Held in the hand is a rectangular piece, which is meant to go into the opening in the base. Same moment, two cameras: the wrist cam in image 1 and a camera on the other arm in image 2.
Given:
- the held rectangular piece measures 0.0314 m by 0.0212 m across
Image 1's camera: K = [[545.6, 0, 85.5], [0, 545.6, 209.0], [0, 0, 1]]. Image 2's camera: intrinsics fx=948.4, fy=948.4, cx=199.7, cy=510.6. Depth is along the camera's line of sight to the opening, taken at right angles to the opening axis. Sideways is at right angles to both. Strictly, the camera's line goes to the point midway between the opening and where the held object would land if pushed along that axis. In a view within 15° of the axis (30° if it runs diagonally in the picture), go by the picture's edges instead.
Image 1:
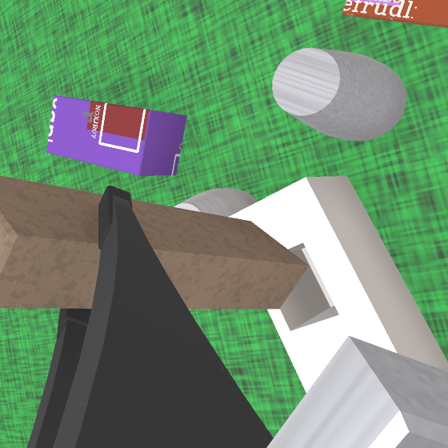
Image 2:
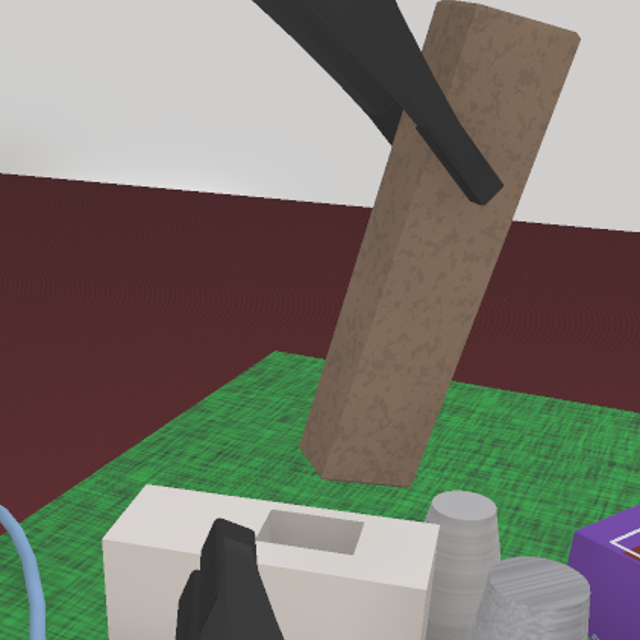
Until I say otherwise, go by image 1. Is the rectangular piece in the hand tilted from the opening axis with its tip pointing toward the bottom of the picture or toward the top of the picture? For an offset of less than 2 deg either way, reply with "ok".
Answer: down
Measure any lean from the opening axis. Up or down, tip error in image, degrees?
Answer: Down 13°
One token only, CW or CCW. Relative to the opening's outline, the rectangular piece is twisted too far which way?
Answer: CCW
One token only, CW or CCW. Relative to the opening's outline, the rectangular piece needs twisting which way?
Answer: CW
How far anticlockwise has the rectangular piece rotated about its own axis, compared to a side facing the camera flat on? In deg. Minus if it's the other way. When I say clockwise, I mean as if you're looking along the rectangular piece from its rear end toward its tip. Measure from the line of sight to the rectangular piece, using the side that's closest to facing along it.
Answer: -31
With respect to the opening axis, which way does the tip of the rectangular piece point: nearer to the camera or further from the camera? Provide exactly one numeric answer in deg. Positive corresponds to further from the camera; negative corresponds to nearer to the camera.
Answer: -5
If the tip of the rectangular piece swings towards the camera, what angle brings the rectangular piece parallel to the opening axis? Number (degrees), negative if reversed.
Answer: -5
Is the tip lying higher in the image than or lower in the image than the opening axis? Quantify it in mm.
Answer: higher, 14 mm
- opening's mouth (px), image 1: (296, 287)
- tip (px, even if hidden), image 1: (266, 263)
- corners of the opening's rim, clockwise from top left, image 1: (257, 262), (303, 242), (339, 314), (290, 331)
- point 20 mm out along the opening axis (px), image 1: (279, 295)
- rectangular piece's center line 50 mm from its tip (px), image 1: (186, 256)
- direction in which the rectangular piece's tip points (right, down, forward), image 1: [0.77, 0.12, 0.63]
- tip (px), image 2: (353, 469)
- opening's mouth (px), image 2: (310, 531)
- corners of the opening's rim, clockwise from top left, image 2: (271, 509), (364, 522), (353, 555), (254, 540)
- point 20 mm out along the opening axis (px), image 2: (313, 479)
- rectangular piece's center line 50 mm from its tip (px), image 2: (404, 321)
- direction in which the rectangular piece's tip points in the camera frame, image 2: [-0.23, 0.86, 0.46]
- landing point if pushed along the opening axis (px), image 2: (347, 542)
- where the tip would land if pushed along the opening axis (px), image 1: (291, 255)
